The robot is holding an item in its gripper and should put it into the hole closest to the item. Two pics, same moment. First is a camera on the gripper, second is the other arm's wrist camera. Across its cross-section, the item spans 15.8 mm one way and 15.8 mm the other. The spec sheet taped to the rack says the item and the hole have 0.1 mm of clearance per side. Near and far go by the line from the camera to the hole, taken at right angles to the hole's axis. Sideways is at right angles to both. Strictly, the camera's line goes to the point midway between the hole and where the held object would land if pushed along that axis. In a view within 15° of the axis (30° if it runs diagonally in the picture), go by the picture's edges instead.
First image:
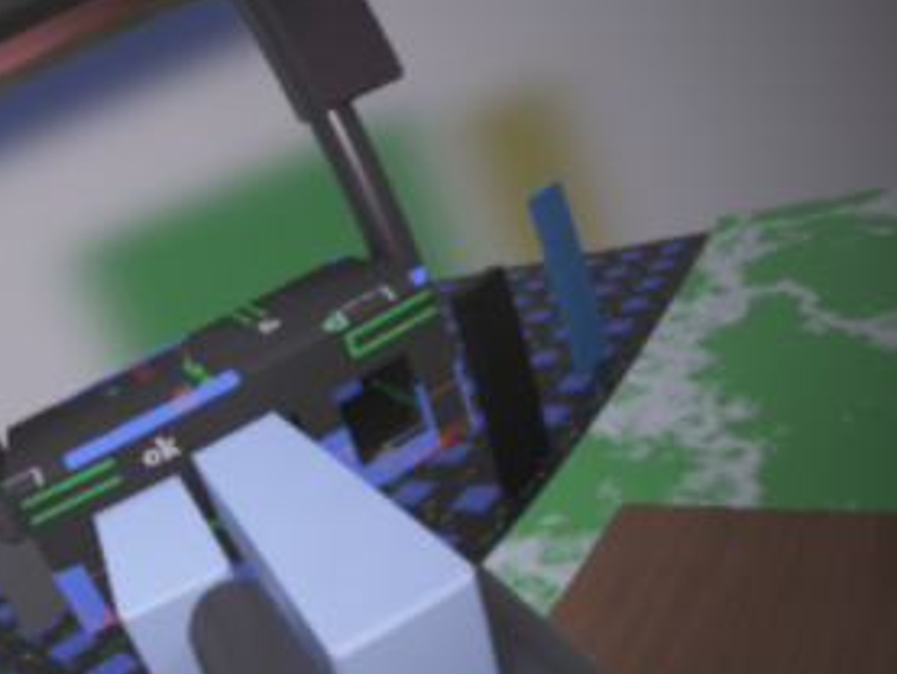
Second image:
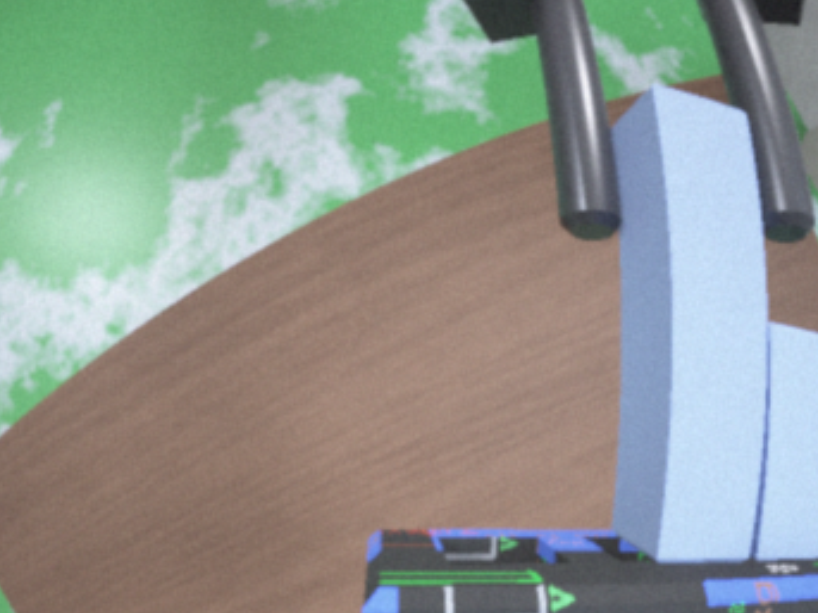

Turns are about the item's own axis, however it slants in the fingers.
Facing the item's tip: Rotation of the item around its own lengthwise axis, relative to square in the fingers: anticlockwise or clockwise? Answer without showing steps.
clockwise
